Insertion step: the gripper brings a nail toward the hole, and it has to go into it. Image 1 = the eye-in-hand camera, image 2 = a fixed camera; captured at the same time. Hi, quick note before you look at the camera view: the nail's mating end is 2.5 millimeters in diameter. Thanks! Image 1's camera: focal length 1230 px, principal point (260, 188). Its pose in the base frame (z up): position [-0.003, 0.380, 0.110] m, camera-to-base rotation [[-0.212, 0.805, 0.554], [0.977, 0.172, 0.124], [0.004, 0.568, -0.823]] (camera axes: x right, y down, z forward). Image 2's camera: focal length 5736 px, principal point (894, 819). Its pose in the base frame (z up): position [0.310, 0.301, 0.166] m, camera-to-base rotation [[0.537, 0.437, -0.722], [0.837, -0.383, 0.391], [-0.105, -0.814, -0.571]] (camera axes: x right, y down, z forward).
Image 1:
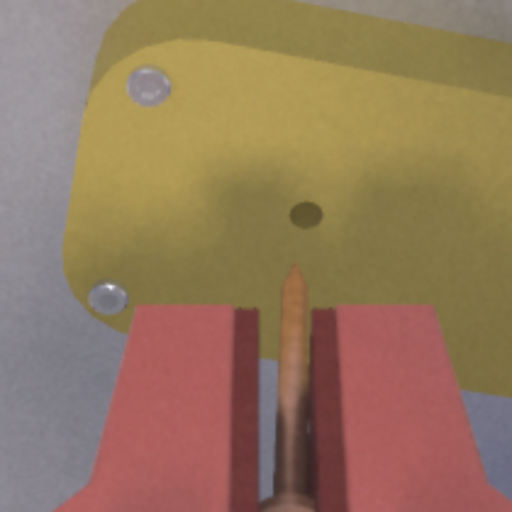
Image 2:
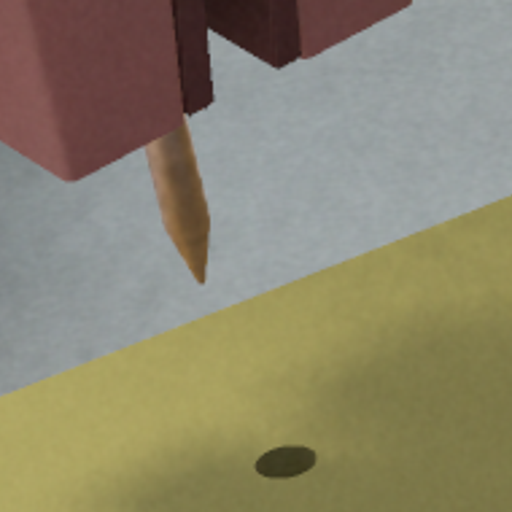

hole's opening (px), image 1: (306, 215)
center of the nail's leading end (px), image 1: (295, 263)
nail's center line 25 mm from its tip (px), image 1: (290, 473)
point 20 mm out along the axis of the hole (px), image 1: (314, 352)
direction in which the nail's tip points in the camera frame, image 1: [0.04, -0.57, 0.82]
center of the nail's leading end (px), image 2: (201, 282)
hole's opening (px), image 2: (286, 461)
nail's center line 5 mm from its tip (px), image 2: (181, 200)
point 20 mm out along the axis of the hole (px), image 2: (220, 127)
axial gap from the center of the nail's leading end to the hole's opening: 11 mm
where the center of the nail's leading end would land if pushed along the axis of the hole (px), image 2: (237, 459)
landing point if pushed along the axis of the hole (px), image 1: (292, 195)
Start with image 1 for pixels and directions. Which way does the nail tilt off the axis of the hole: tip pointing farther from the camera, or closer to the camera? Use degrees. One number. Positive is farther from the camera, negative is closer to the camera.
0
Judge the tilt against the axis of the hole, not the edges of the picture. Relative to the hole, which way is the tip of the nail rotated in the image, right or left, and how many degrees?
Right, 2 degrees
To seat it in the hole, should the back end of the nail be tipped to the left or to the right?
right
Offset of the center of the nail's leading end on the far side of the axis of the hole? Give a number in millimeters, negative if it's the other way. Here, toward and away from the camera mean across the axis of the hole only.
-2
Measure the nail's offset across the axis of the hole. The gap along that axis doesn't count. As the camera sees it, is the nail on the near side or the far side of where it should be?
the near side
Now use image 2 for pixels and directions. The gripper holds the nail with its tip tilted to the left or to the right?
The tip is tilted to the right.
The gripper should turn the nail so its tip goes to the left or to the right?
So the tip goes to the left.
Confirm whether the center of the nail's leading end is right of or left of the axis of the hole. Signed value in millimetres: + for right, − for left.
-2
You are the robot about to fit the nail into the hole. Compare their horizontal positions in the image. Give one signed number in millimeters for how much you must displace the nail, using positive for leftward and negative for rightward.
-2 mm
